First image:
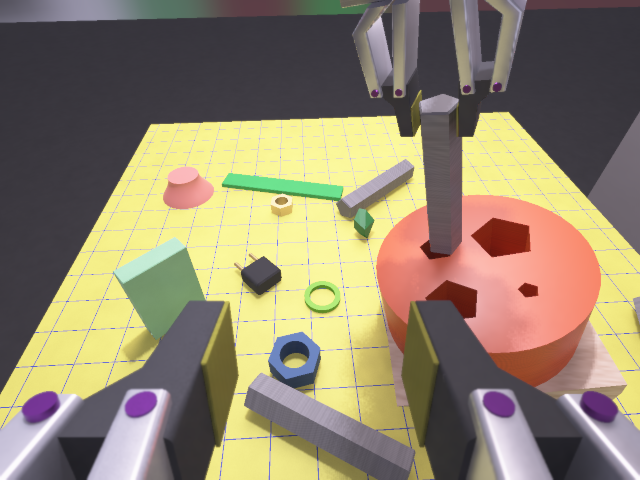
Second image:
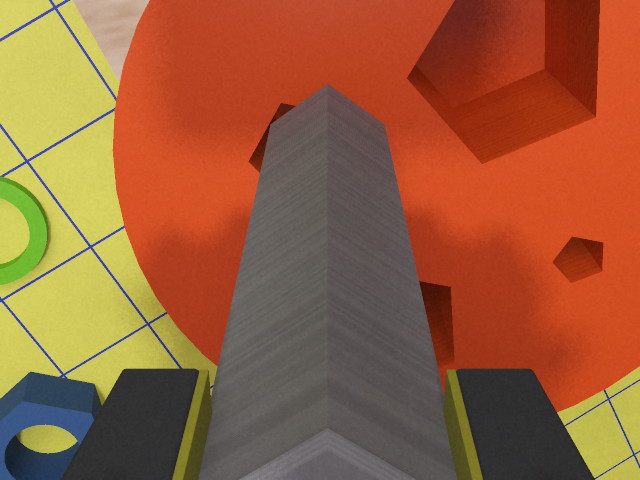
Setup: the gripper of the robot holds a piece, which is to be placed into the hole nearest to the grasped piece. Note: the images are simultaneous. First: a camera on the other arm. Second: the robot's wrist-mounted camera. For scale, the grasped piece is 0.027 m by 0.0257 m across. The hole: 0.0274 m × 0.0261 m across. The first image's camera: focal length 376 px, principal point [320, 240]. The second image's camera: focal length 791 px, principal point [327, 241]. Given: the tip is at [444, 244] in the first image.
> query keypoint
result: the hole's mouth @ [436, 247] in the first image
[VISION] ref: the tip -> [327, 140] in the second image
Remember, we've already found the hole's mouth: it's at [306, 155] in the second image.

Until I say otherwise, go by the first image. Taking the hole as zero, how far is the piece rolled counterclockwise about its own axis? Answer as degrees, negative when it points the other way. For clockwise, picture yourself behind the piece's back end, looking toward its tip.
-24
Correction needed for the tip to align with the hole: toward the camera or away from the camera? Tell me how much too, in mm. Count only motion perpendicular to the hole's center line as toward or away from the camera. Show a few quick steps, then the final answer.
The first image: tip at [444, 244], hole at [436, 247]
The second image: tip at [327, 140], hole at [306, 155]
Let g be the gap along the axis, d the offset away from the first image's camera, and s the offset to the right in the first image
s ≈ 6.0 mm
In the first image it looks 2.7 mm out along the axis: 0.68 g + 0.73 d - 0.01 s = 2.7
In the second image it looks -4.0 mm out along the axis: 0.33 g - 0.89 d - 0.3 s = -4.0
Solving: g = 1.0 mm, d = 2.8 mm
Answer: Toward, 2.8 mm
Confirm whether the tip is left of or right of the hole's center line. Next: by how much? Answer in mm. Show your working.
Tip at [444, 244], hole at [436, 247]
Gap along the axis ≈ 1.1 mm
Pushed straight in, it lands at [444, 245]
Its miss has a component of 7.4 px right
Scale that way ≈ 1.24 px/mm
Offset = 7.4 / 1.24 = 6.0 mm
Answer: Right, 6.0 mm
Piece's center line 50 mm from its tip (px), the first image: [442, 198]
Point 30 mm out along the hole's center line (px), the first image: [435, 222]
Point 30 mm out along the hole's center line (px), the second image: [303, 203]
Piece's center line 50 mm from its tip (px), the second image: [327, 226]
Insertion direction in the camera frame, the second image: [0.00, -0.43, 0.90]
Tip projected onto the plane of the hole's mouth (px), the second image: [327, 139]
